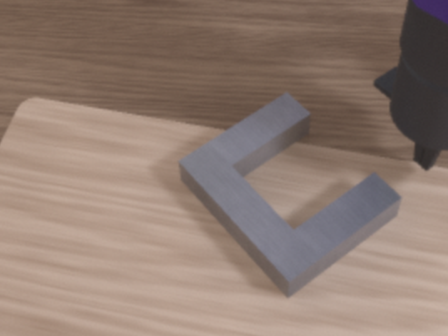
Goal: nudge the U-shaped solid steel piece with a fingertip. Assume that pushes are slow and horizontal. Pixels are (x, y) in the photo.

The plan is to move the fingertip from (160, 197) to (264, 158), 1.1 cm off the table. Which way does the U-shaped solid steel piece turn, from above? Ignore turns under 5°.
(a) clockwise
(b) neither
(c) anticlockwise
a
